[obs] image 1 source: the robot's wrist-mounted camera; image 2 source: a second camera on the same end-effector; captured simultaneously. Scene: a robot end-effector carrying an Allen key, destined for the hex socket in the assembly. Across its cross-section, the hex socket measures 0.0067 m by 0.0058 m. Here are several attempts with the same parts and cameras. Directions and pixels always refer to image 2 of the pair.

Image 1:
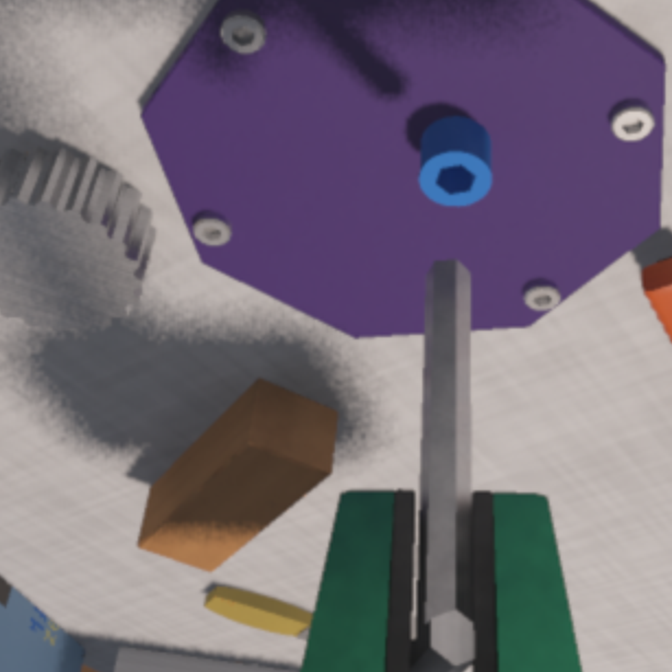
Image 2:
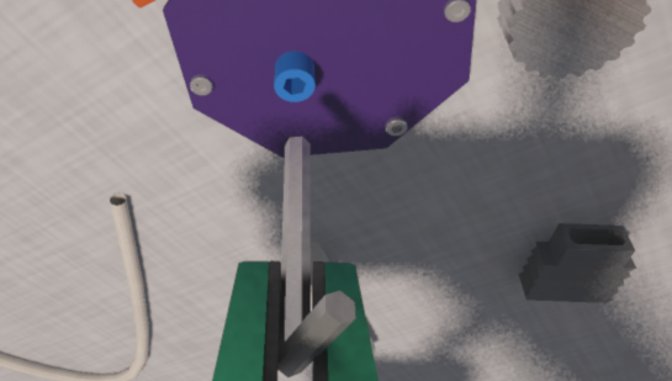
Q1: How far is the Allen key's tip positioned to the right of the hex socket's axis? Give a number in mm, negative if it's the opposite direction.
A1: +1

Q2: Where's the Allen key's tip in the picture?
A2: x=297, y=143

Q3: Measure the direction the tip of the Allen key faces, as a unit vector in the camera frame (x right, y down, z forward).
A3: [0.03, -0.73, 0.68]

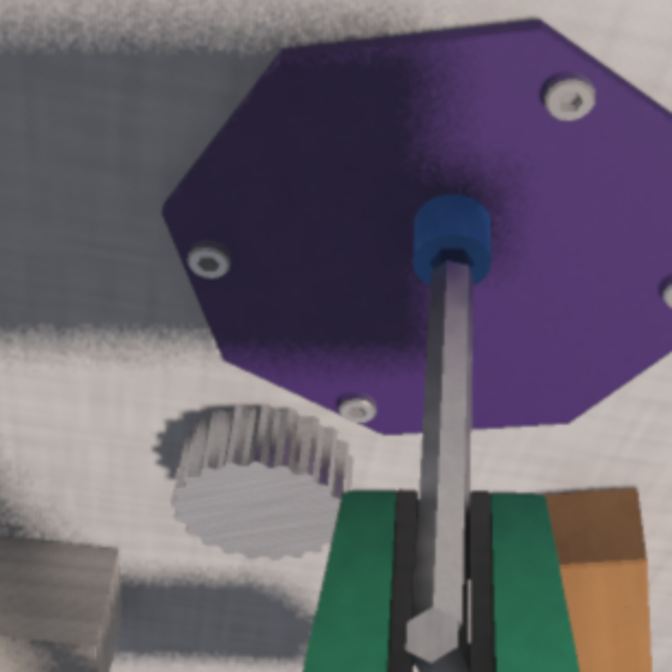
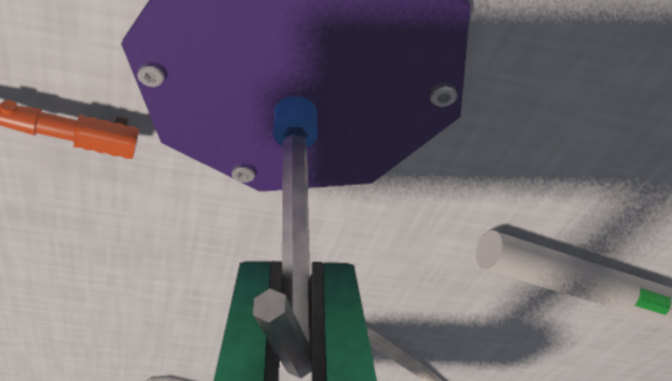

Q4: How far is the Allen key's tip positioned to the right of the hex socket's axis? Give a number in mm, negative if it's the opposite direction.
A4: 0

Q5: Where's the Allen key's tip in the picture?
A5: x=294, y=141

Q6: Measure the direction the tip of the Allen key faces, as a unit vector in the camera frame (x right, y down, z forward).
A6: [0.02, -0.74, 0.67]

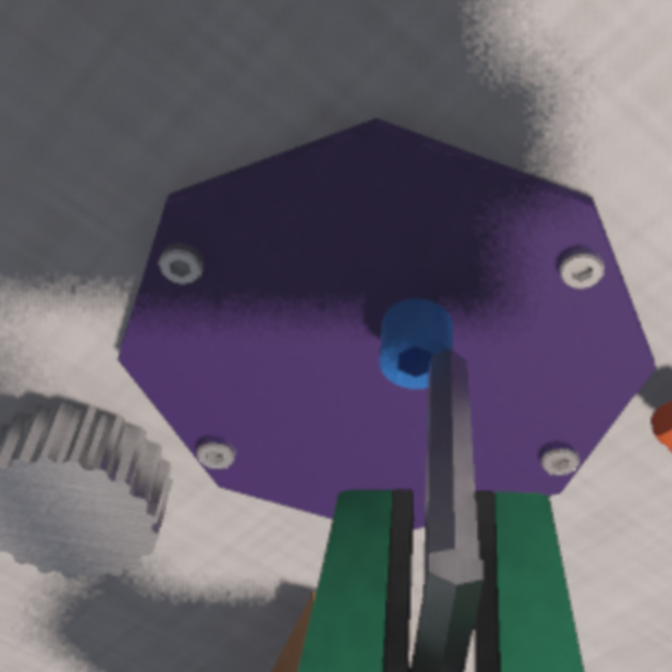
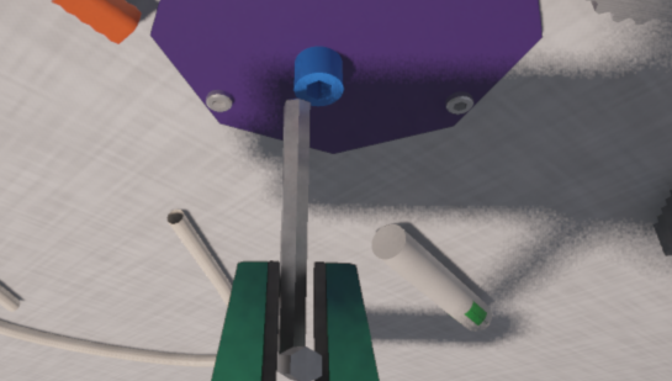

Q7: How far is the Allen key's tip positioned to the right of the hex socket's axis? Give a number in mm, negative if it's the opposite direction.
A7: -5

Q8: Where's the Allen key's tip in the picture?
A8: x=297, y=102

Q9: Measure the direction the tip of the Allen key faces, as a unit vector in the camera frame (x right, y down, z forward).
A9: [0.03, -0.95, 0.30]

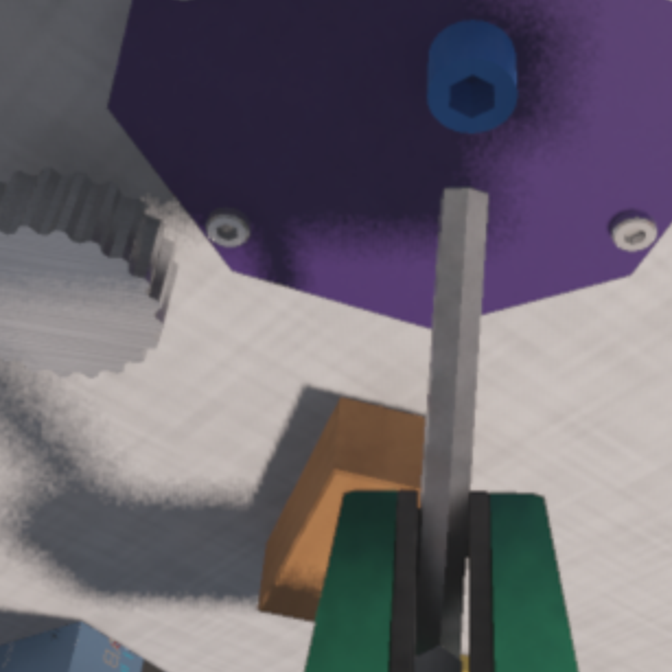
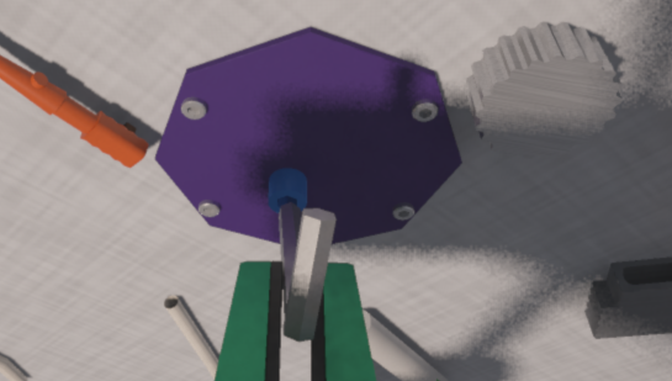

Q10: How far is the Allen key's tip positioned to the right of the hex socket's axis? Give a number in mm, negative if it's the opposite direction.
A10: +1

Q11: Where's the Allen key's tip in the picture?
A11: x=289, y=212

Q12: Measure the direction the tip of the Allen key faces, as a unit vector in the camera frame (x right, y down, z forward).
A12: [-0.01, -0.26, 0.97]

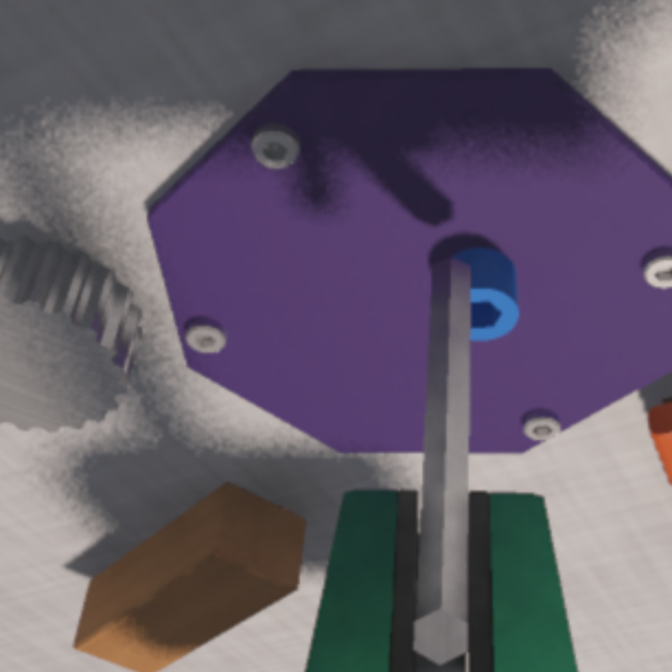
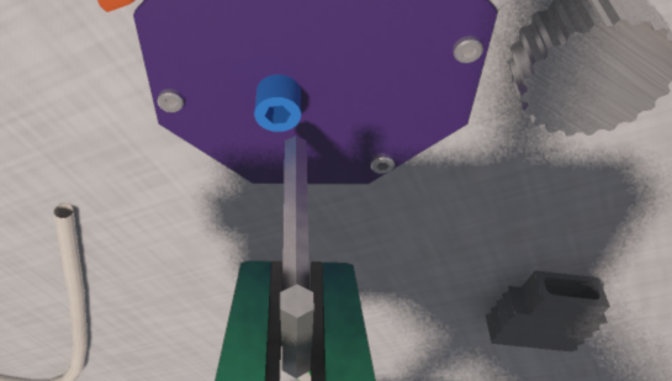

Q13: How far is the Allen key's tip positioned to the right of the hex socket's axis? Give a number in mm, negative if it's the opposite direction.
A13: +5

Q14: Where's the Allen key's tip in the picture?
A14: x=295, y=143

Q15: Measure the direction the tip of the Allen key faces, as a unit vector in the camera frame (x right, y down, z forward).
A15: [0.02, -0.73, 0.69]

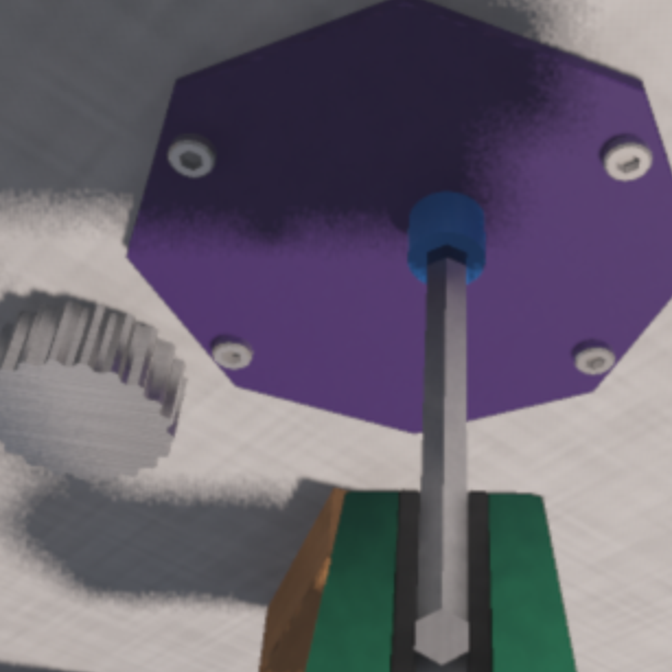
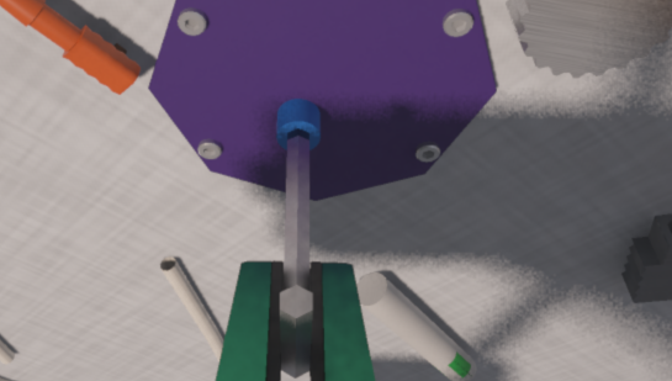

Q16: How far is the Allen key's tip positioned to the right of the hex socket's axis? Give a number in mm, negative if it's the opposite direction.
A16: 0

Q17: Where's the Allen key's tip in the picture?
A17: x=298, y=143

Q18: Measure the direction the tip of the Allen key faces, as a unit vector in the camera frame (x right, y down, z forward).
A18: [0.03, -0.73, 0.68]
